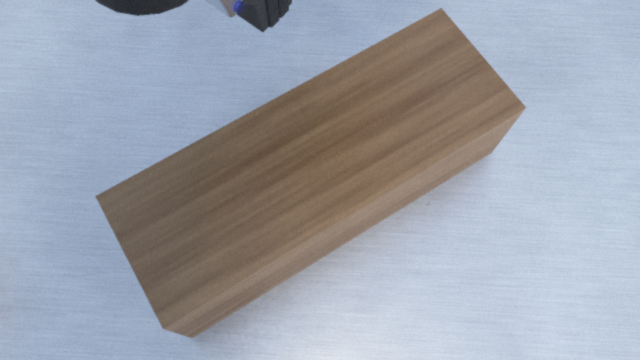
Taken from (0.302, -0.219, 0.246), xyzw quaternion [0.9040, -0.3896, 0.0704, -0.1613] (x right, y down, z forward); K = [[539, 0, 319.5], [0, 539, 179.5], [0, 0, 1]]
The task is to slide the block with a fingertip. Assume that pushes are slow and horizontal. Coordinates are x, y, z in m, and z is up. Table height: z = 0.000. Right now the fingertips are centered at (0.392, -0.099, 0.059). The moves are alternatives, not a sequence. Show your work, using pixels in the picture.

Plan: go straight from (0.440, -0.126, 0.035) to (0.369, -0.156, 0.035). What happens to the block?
Center of mass: (317, 171)
Path: (376, 10) to (318, 149)
Looking along the push, its line passes 0.002 m right of the center of mass.
The fingertip meets that side 53° from head-on, so it slides along it, and the force ends up left of the center of mass.
That turns it clockwise.
Answer: It slides, and turns clockwise by about 15° (seen from above).

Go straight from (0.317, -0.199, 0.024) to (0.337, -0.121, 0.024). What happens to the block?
Center of mass: (317, 171)
Path: (308, 314) to (213, 158)
Looking along the push, its line passes 0.036 m left of the center of mass.
Pushing on the left turns it clockwise.
Answer: It slides, and turns clockwise by about 45° (seen from above).
